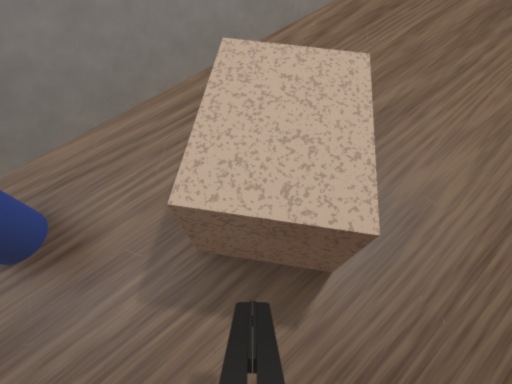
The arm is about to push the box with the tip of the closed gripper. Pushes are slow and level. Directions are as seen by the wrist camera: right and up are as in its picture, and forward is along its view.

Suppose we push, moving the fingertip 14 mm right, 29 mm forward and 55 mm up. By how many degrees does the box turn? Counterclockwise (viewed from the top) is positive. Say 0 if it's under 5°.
0

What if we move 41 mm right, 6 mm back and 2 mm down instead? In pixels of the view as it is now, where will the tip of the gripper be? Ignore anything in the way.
(337, 315)

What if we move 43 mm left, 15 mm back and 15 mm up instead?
(155, 287)
